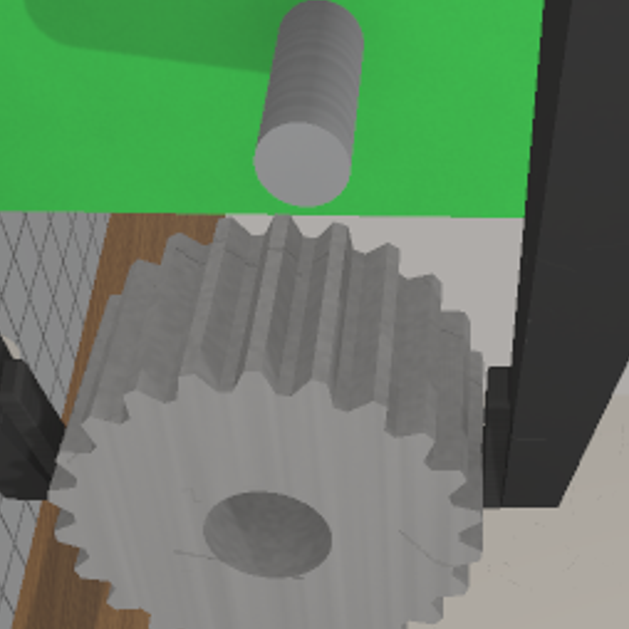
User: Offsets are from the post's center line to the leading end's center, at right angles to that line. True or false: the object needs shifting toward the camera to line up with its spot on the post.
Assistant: True
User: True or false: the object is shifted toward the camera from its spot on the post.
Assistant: False
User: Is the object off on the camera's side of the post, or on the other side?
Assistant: the other side
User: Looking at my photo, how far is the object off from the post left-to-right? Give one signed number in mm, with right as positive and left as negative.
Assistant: +2.3 mm
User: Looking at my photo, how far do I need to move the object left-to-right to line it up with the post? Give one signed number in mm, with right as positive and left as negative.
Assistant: -2.3 mm
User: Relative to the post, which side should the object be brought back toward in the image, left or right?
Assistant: Left
